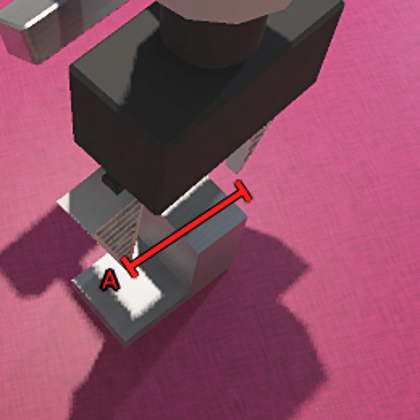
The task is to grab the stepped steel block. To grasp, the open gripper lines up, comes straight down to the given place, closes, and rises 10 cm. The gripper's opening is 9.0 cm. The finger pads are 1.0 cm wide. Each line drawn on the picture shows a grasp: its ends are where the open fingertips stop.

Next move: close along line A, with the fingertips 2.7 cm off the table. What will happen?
It's held firmly, and lifts cleanly.
